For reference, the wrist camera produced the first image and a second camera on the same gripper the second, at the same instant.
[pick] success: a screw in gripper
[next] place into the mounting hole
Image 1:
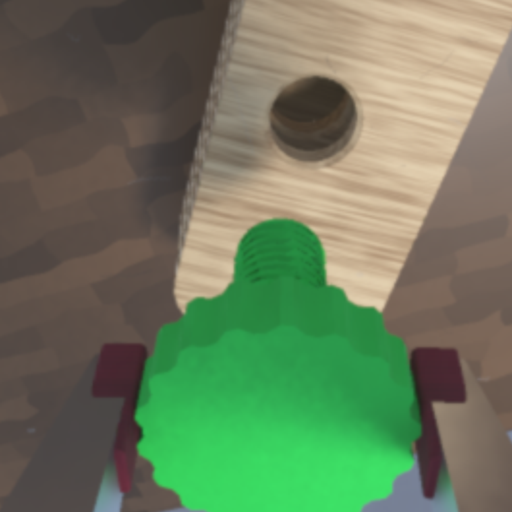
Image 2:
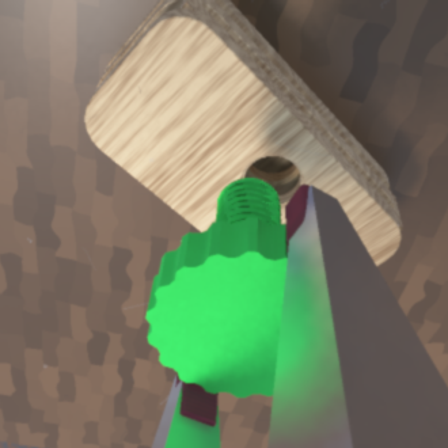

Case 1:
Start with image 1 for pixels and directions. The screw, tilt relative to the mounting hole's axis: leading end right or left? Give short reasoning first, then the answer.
Leading end at (279, 256)
50 mm back along its center line: (277, 411)
If it were straight, that would be at (290, 411)
The difference has a component of 13.4 px left
At about 5.72 px/mm, that's 13.4 / 5.72 = 2.3 mm
Its rear end leans asin(2.3 / 50) = 3° that way, so its leading end points right
Final answer: Right

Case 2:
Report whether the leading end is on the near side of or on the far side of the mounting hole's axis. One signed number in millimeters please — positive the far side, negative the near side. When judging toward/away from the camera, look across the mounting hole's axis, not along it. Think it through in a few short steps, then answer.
Image 1: leading end at (279, 256), mounting hole at (313, 123)
Image 2: leading end at (248, 204), mounting hole at (272, 183)
Let g be the gap along the axis, d the offset away from image 1's camera, and s the offset to the right in image 1
s ≈ -10.9 mm
In image 1 it looks 25.6 mm out along the axis: 0.41 g + 0.91 d + 0.06 s = 25.6
In image 2 it looks 6.3 mm out along the axis: 0.53 g - 0.34 d + 0.77 s = 6.3
Solving: g = 35.9 mm, d = 12.7 mm
Final answer: 12.7

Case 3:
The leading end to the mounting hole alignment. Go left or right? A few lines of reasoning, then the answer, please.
Leading end at (279, 256), mounting hole at (313, 123)
Gap along the axis ≈ 35.9 mm
Pushed straight in, it lands at (274, 178)
Its miss has a component of 44.8 px left
Scale that way ≈ 4.11 px/mm
Offset = 44.8 / 4.11 = 10.9 mm
Final answer: Right
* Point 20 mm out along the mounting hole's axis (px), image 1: (319, 161)
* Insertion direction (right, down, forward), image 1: [-0.01, -0.68, 0.73]
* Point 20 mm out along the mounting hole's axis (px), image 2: (271, 215)
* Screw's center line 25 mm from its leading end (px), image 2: (247, 252)
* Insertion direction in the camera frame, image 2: [0.06, -0.71, 0.70]
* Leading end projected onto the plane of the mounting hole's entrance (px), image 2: (252, 146)

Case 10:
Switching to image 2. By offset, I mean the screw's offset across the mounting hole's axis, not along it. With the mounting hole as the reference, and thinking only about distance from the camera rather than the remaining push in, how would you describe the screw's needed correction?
Further from the camera
